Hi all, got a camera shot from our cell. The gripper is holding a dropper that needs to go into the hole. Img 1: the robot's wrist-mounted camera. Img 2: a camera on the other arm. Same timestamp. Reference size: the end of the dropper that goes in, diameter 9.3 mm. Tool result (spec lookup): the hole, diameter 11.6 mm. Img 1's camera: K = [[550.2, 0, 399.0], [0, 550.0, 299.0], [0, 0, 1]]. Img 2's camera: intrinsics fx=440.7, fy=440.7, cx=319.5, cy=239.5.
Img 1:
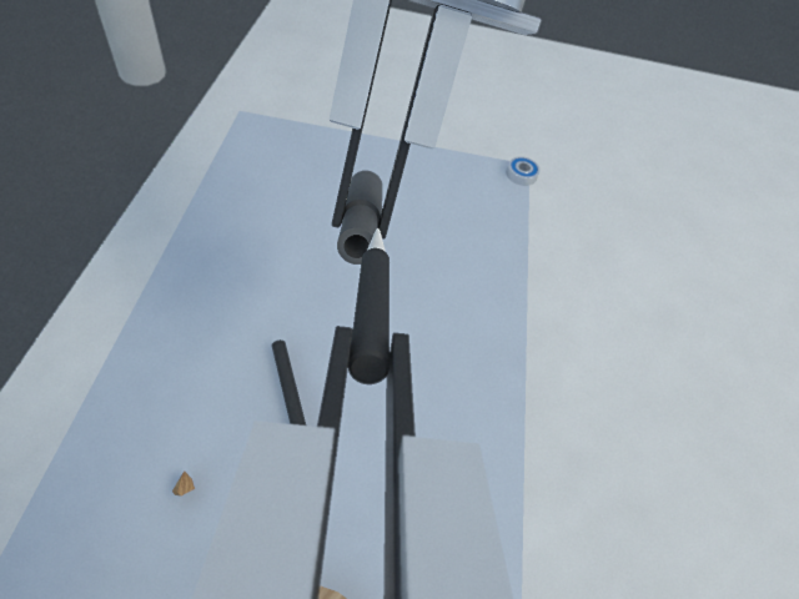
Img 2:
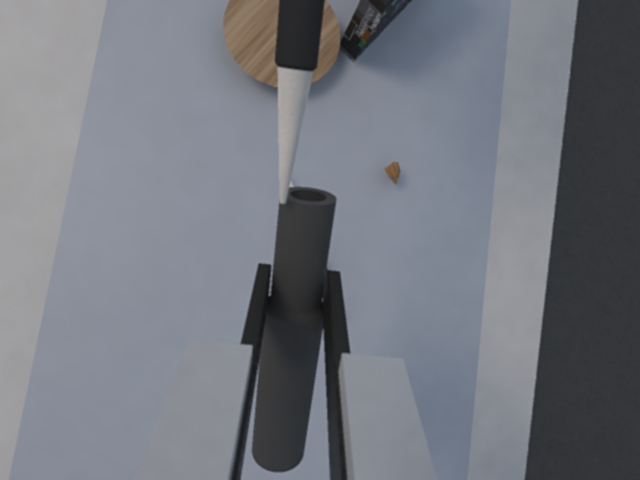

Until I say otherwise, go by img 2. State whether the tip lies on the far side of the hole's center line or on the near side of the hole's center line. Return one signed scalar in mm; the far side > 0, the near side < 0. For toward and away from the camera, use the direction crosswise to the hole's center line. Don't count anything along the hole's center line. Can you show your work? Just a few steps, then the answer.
Img 2: tip at [282, 202], hole at [308, 195]
Img 1: tip at [377, 230], hole at [356, 246]
Let g be the gap along the axis, d the offset away from img 2's camera, and s the offset to the right in img 2
s ≈ -7.5 mm
In img 2 it looks -2.9 mm out along the axis: 0.95 g + 0.3 d + 0.01 s = -2.9
In img 1 it looks -8.7 mm out along the axis: 0.35 g + 0.93 d - 0.08 s = -8.7
Solving: g = 0.2 mm, d = -10.1 mm
=> -10.1
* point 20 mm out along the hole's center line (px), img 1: [353, 262]
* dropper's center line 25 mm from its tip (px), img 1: [376, 249]
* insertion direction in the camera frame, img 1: [-0.01, -0.43, 0.90]
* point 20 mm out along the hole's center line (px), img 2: [316, 131]
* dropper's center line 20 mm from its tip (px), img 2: [289, 133]
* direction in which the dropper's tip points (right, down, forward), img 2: [-0.12, 0.91, 0.39]
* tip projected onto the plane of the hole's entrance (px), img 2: [282, 202]
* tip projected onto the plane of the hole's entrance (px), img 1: [377, 230]
